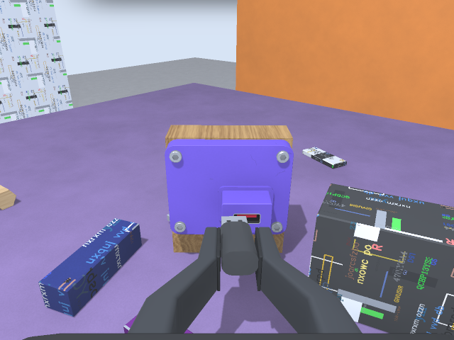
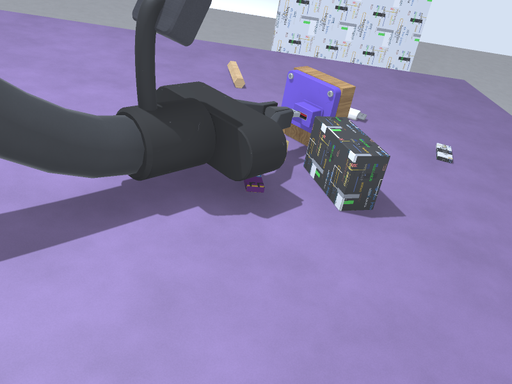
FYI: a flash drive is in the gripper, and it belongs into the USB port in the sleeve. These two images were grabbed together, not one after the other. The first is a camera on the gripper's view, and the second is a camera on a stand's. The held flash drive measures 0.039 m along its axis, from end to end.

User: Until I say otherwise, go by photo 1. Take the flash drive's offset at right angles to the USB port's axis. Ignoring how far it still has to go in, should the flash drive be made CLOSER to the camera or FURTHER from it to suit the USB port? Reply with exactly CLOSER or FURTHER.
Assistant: FURTHER
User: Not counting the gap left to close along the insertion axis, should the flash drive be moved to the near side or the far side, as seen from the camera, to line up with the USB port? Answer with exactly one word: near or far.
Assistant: far
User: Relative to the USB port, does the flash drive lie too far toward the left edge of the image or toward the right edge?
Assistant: It lies too far toward the left edge.
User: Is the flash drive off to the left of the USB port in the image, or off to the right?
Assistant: It's off to the left.
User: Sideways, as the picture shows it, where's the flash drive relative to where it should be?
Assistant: Too far left
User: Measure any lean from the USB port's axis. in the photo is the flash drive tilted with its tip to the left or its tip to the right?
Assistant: left
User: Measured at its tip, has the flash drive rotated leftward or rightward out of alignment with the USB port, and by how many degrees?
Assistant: Leftward, 2.8°
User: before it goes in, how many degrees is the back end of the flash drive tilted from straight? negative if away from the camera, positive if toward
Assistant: +8.6°
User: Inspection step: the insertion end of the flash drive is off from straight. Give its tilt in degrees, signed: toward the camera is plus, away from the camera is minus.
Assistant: -8.6°
